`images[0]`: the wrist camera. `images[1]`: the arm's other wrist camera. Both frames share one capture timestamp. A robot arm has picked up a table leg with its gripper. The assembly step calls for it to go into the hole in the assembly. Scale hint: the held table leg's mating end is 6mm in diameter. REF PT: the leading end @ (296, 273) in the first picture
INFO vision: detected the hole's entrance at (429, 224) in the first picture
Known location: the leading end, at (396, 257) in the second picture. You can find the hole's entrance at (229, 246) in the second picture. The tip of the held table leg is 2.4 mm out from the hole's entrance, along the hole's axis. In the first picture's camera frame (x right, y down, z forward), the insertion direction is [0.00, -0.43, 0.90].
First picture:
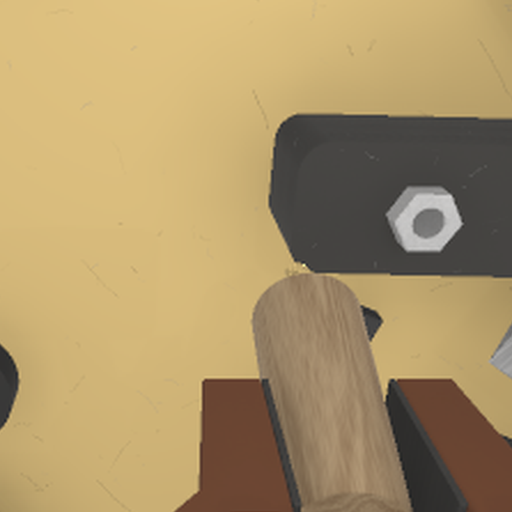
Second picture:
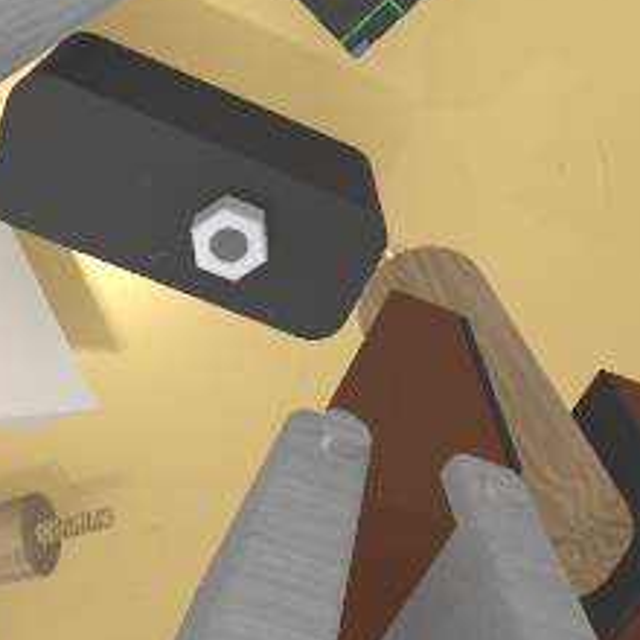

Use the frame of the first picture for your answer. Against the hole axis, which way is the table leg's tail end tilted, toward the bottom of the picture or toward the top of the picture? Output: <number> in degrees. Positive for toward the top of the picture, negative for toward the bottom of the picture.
-5.0

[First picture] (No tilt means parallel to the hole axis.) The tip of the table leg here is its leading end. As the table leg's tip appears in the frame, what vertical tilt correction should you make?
Tip tilted down

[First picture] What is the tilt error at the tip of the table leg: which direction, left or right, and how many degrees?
Right, 4.6°

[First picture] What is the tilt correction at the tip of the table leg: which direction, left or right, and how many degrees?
Left, 4.6°

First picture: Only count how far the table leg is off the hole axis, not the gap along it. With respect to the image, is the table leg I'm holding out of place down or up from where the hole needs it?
down
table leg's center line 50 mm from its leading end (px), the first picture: (324, 411)
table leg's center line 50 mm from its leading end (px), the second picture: (477, 404)
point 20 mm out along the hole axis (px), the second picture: (221, 297)
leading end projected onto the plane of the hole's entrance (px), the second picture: (395, 252)
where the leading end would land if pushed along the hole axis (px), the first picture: (295, 269)

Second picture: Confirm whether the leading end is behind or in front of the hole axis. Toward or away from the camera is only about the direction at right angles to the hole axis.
behind

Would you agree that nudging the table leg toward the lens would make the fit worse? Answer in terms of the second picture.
No
